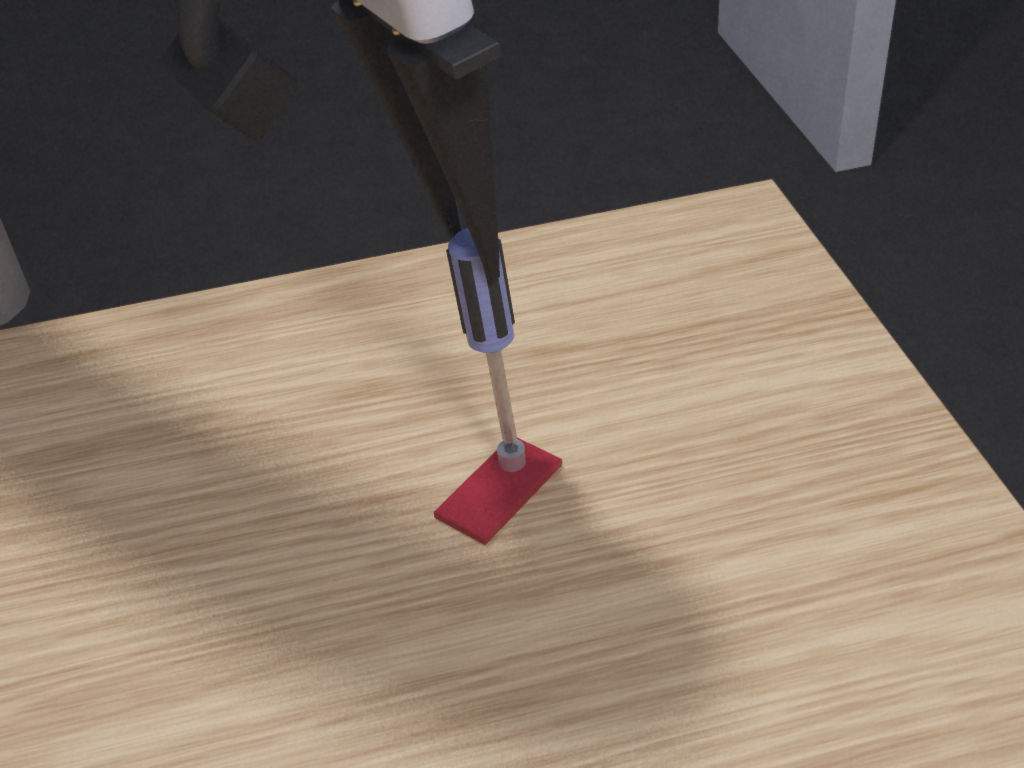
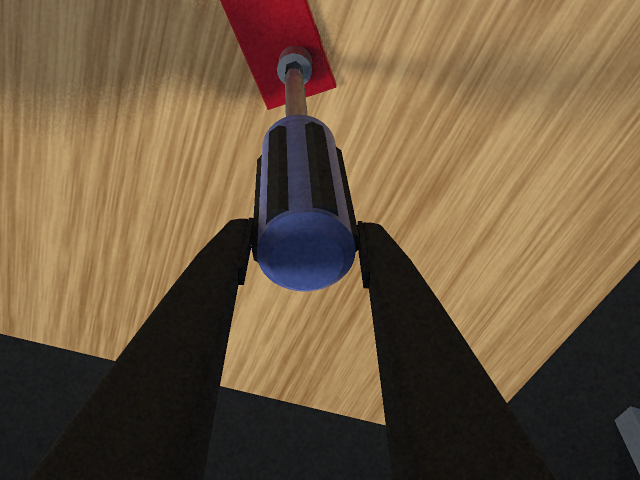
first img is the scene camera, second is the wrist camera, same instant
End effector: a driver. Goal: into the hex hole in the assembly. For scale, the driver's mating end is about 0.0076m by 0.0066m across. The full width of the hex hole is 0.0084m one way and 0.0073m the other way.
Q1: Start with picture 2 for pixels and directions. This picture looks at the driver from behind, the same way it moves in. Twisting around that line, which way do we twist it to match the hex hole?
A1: Counterclockwise.

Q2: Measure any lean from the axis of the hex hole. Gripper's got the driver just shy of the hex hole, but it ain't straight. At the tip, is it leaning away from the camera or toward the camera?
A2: Away

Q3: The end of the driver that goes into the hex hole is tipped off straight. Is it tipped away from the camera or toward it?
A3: away

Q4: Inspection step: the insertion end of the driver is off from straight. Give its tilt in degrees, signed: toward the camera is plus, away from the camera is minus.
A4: -2°

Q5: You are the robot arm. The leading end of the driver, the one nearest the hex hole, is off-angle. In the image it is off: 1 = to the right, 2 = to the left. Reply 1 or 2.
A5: 2

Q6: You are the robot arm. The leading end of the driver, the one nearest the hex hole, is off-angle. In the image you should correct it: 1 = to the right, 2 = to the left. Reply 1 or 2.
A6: 1
